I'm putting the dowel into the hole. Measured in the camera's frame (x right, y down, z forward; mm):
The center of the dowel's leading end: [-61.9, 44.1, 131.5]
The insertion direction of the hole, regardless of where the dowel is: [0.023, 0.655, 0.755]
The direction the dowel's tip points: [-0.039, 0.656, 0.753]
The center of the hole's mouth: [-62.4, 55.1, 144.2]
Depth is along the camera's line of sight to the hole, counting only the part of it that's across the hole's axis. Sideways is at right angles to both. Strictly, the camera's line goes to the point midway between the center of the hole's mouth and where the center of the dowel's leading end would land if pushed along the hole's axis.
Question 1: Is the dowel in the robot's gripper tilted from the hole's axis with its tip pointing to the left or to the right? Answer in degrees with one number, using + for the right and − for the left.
-2
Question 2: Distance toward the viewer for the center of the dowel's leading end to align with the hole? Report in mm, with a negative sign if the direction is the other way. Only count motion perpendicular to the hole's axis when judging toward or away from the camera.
-0.7
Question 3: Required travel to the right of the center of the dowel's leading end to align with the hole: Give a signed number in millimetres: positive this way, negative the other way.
-0.6
